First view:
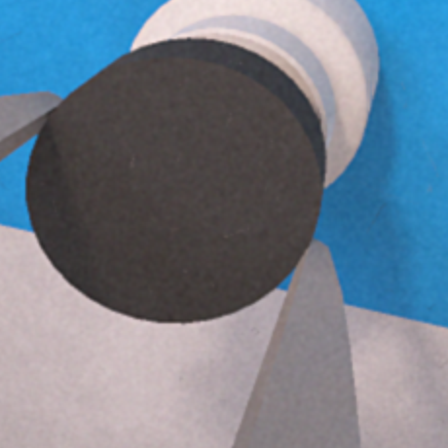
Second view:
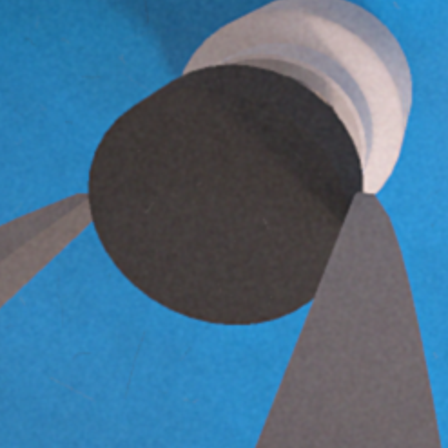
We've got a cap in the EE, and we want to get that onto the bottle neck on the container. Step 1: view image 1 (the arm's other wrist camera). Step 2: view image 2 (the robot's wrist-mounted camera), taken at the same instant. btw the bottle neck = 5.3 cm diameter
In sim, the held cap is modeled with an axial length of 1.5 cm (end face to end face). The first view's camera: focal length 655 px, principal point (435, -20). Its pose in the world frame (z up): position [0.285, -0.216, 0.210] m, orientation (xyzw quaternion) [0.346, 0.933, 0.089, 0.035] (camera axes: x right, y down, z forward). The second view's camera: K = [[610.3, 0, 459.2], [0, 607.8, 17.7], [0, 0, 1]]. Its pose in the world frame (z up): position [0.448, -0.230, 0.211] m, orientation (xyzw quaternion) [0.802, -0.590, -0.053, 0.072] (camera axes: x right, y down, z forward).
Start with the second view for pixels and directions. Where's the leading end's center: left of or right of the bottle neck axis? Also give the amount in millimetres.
0.1 mm right
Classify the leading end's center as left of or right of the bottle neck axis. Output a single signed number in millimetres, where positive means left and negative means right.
-0.1
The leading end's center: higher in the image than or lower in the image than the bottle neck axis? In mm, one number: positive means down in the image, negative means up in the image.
0.1
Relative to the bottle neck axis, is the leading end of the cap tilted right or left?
right
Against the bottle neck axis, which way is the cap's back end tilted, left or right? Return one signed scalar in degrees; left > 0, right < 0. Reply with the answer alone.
4
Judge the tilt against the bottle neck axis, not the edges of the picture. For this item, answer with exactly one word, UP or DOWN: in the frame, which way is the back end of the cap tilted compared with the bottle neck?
DOWN
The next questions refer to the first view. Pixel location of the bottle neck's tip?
(221, 130)
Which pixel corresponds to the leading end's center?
(196, 161)
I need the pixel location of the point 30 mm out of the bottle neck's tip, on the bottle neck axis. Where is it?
(174, 191)
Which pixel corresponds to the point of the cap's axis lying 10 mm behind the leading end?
(184, 182)
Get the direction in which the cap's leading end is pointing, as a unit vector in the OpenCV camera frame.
[-0.09, -0.17, 0.98]
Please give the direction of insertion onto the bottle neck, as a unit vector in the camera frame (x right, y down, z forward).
[0.00, -0.19, 0.98]
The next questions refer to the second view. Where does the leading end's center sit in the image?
(245, 177)
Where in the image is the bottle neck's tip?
(267, 149)
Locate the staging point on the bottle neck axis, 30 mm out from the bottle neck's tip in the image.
(225, 202)
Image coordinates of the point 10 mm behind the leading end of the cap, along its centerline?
(227, 199)
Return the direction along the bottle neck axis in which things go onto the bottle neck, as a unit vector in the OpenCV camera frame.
[0.00, -0.18, 0.98]
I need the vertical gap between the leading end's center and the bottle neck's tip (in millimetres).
17.2
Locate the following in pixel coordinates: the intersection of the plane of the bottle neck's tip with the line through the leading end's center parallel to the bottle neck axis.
(267, 149)
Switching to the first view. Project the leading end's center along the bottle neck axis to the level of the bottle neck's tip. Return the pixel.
(221, 130)
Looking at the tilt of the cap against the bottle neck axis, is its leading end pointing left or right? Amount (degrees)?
5° left
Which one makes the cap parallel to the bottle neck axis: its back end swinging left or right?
left
